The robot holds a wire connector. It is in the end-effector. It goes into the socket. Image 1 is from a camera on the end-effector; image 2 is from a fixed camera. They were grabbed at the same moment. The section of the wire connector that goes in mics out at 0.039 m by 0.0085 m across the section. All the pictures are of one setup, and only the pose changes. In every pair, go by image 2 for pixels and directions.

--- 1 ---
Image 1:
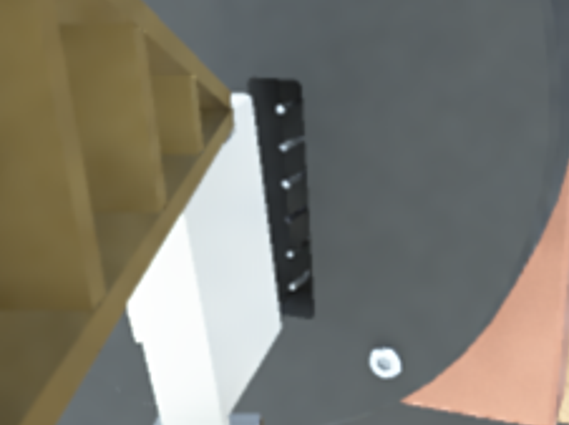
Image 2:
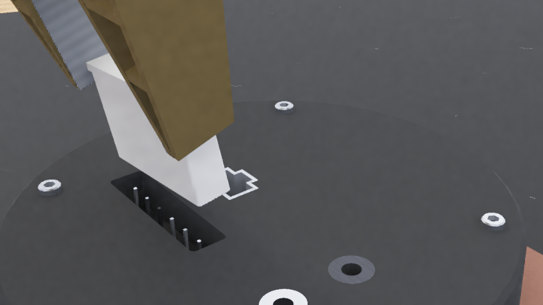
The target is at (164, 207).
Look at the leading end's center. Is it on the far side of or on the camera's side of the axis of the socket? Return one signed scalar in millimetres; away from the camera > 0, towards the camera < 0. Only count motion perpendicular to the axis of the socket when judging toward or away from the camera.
1.3
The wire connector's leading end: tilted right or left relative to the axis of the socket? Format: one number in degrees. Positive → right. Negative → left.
10
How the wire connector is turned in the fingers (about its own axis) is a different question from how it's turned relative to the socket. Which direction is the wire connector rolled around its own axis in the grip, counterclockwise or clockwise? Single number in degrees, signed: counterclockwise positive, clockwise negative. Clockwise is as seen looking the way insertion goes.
0
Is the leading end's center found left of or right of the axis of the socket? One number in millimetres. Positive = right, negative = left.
2.3
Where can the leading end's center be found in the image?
(171, 172)
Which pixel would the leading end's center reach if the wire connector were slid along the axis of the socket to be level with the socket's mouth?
(174, 203)

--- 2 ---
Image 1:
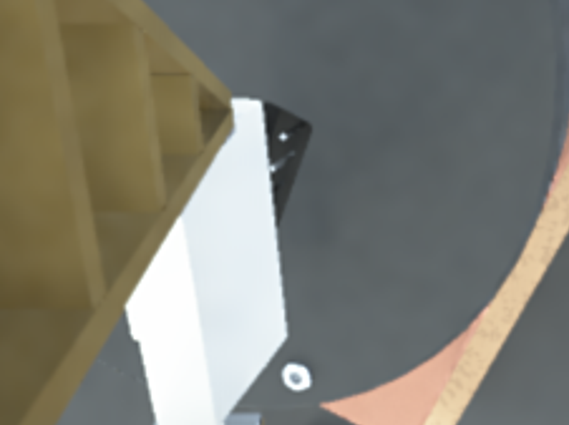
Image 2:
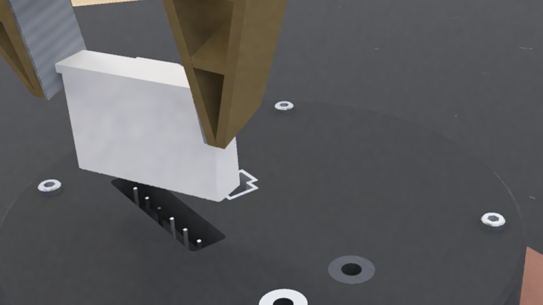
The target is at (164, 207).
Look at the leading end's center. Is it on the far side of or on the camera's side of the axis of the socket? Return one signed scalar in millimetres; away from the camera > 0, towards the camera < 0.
-6.5
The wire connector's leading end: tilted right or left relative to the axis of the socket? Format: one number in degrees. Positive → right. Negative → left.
2
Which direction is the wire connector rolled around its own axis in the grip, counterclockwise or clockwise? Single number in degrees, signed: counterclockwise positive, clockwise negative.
0
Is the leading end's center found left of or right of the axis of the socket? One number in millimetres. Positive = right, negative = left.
-1.0
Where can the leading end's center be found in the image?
(157, 176)
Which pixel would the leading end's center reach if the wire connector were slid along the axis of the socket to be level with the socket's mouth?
(162, 223)

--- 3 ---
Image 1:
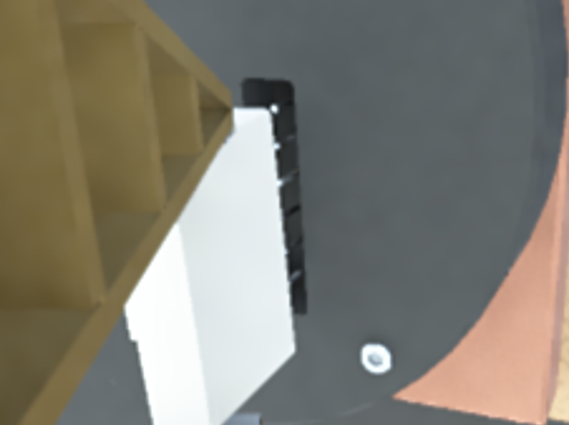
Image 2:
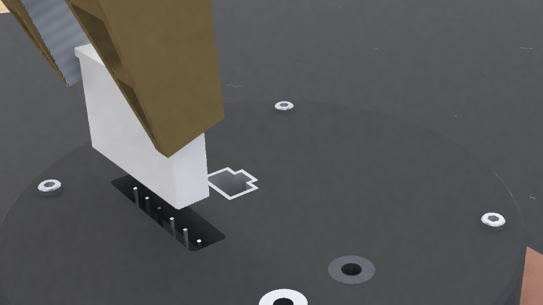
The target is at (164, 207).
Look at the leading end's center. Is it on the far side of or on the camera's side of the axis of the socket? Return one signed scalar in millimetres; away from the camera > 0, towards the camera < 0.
0.9
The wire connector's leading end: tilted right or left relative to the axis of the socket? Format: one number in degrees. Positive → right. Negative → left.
1
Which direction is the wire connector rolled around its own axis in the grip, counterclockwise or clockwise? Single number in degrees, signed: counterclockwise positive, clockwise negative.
2
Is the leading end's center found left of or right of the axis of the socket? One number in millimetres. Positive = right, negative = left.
-3.1
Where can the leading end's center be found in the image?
(147, 170)
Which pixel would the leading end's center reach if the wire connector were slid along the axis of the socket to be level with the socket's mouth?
(151, 207)

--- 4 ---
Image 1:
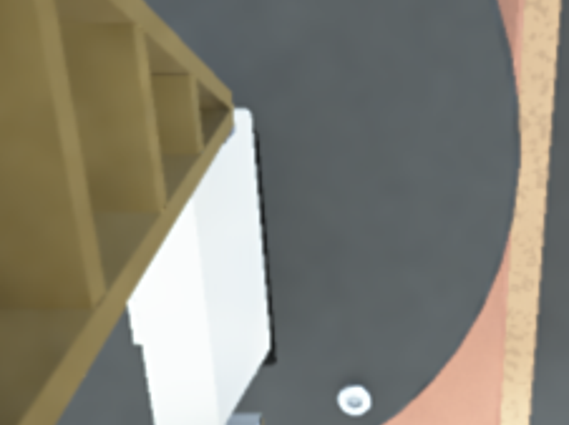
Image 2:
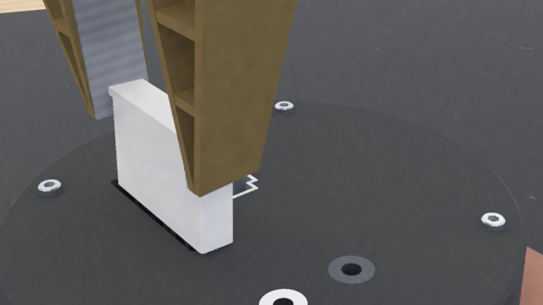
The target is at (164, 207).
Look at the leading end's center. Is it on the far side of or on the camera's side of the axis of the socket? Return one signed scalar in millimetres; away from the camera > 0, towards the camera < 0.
-2.8
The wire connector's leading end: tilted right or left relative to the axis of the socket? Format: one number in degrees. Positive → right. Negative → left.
-2
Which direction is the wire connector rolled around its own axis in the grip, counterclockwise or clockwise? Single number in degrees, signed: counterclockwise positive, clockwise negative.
0
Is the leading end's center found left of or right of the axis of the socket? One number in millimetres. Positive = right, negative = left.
1.7
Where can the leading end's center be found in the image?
(172, 211)
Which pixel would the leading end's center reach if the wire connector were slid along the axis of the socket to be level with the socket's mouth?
(172, 213)

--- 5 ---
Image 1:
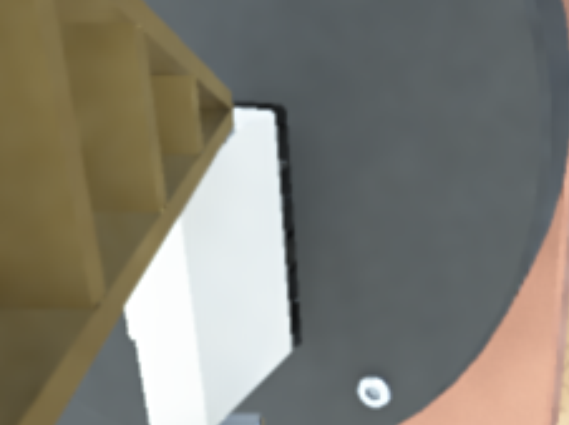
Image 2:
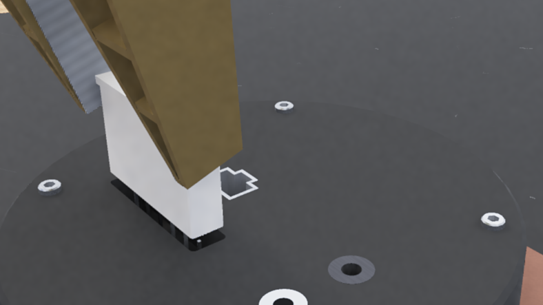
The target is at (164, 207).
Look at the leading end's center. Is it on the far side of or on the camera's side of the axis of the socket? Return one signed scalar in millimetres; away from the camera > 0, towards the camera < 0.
0.0
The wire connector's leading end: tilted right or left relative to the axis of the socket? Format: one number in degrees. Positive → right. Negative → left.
0
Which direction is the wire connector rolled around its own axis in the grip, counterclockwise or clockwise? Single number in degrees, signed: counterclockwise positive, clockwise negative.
0
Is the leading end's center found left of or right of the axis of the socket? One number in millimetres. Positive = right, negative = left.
0.0
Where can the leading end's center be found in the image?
(164, 197)
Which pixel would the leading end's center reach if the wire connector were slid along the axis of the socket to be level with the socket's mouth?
(164, 207)
